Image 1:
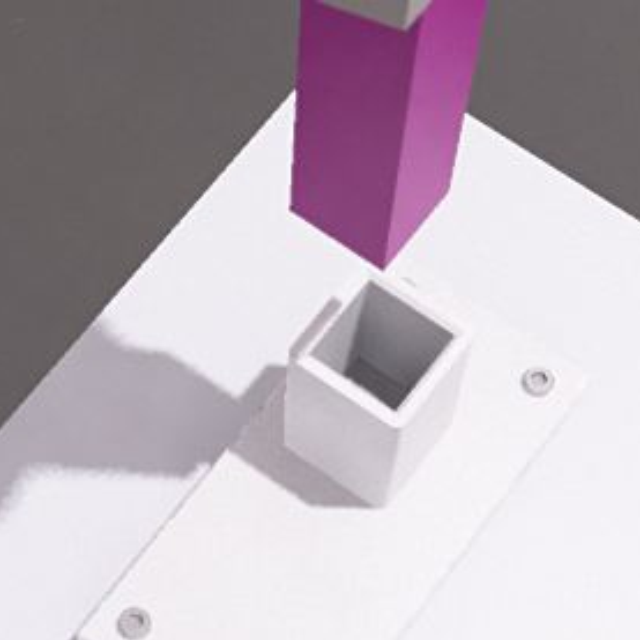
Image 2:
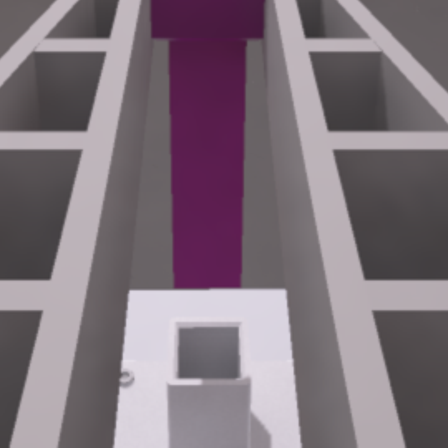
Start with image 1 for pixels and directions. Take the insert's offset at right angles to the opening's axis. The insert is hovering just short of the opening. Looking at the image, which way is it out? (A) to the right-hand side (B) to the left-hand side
B

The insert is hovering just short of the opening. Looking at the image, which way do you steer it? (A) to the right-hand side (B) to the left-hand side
A

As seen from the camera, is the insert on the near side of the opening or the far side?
far
